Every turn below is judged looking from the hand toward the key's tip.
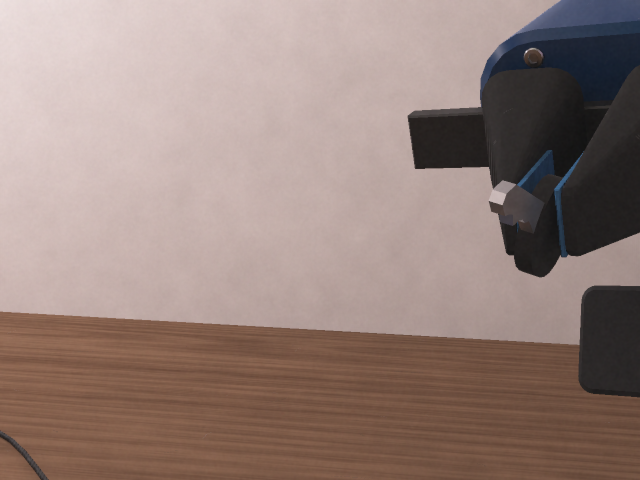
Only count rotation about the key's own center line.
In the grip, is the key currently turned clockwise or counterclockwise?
Counterclockwise

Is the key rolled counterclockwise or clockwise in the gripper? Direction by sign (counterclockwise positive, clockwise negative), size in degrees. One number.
17.0
